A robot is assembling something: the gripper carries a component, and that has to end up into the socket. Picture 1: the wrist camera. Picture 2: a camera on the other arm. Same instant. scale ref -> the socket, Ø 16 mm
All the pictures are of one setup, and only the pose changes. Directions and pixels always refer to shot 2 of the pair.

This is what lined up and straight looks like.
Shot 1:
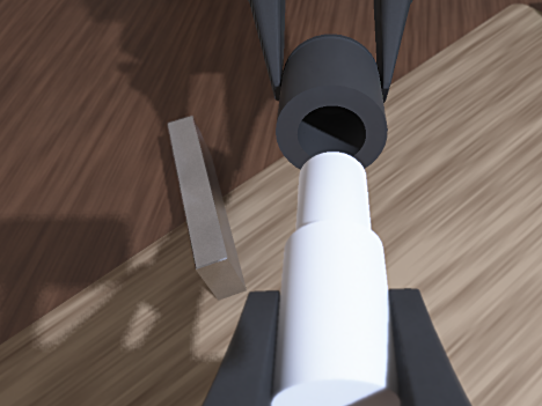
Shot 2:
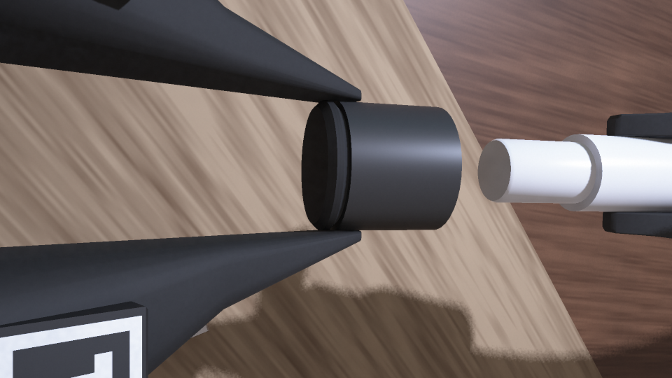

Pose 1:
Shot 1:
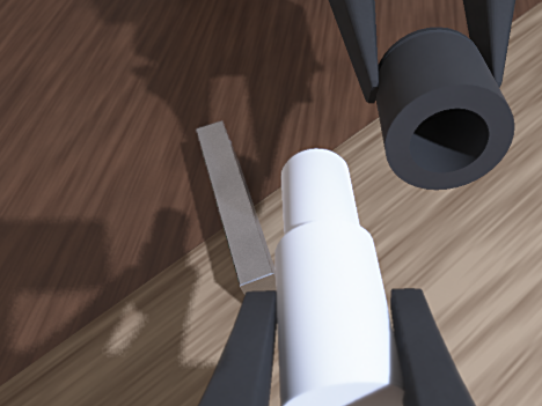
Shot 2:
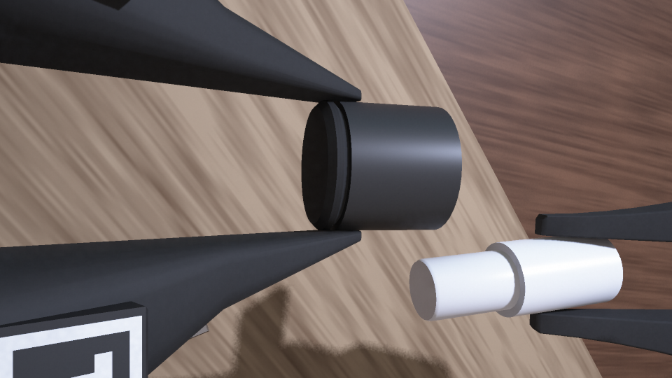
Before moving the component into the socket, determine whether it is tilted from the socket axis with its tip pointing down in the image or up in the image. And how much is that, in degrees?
4.9 deg down
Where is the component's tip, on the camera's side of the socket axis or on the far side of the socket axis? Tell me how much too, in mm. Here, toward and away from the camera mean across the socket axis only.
9.2 mm to the far side
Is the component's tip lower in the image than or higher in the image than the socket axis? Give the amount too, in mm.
26.6 mm lower
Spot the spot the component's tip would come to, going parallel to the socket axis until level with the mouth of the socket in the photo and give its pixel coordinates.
(416, 290)

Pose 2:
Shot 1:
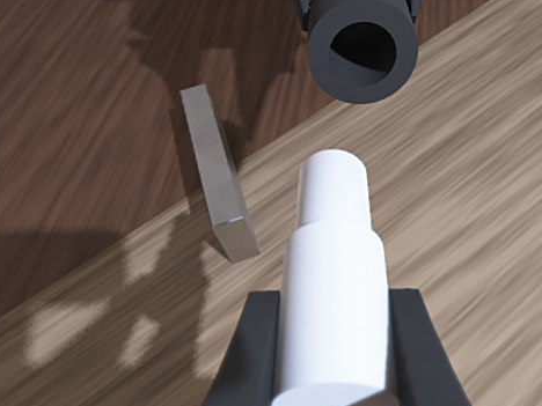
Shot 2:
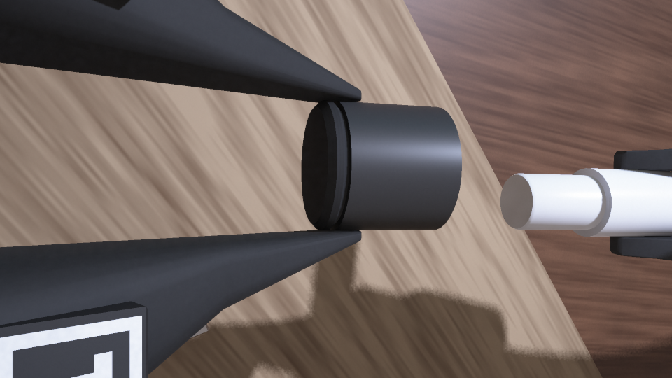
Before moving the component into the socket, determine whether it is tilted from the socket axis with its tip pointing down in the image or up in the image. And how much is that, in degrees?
0.0 deg
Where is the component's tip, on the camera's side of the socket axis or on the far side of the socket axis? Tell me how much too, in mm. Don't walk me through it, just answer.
12.0 mm to the far side
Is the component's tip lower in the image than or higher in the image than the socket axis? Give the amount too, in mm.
7.1 mm lower
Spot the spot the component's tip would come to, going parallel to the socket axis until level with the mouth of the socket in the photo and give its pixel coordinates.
(409, 200)

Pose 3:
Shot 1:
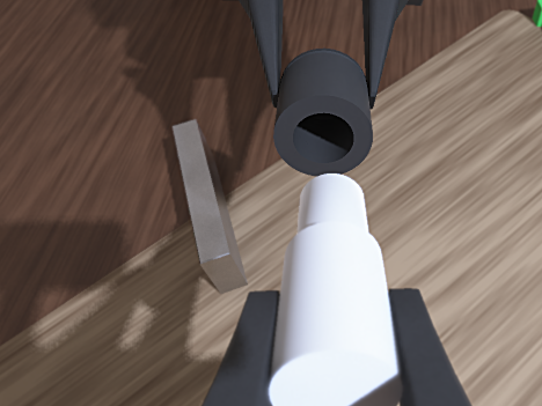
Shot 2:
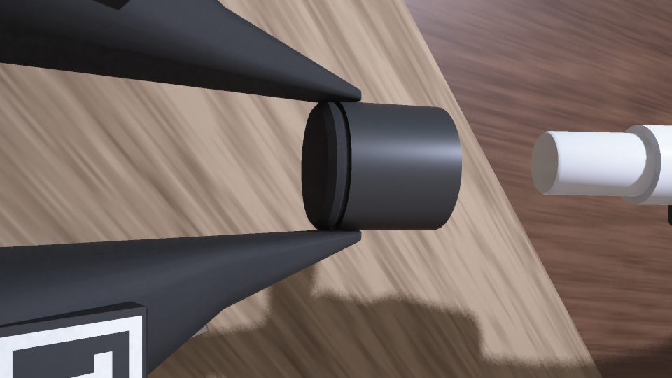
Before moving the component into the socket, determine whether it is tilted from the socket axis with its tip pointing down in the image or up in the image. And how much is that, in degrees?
0.6 deg down
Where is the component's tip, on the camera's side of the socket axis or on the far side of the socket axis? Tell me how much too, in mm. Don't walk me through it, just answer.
2.4 mm to the camera's side
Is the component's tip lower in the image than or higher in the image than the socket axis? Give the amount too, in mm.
2.0 mm higher
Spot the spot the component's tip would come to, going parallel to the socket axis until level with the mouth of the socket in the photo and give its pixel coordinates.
(437, 159)

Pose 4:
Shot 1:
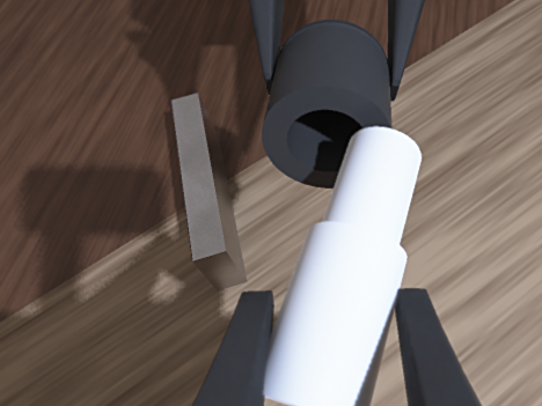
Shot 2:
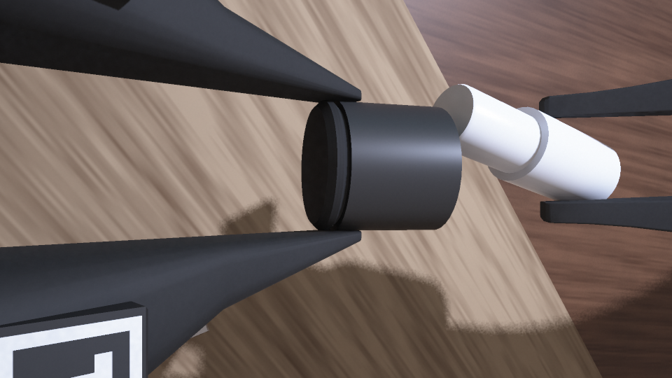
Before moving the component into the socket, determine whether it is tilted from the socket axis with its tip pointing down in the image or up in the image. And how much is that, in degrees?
15.1 deg up
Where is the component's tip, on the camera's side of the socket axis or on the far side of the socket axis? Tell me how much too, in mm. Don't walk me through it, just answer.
0.6 mm to the camera's side
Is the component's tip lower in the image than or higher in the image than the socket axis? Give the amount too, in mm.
11.5 mm higher
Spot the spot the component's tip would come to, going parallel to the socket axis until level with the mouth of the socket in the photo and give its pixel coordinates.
(436, 114)

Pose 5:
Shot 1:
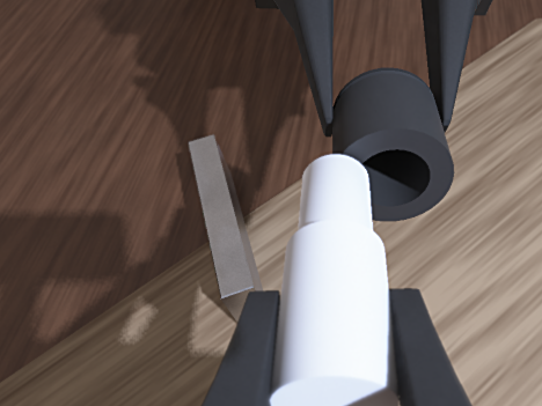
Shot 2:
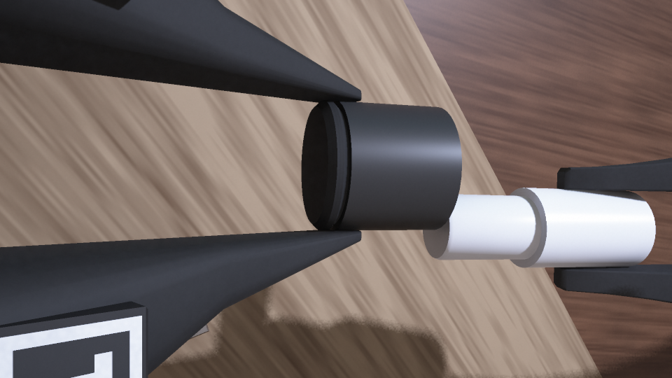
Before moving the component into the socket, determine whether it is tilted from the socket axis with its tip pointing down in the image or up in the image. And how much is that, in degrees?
0.6 deg up
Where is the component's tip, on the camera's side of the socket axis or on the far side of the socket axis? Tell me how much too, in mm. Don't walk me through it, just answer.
0.2 mm to the camera's side
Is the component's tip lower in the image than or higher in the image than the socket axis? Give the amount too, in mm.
12.3 mm lower
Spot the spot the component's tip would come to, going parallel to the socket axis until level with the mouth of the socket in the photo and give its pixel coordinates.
(431, 226)
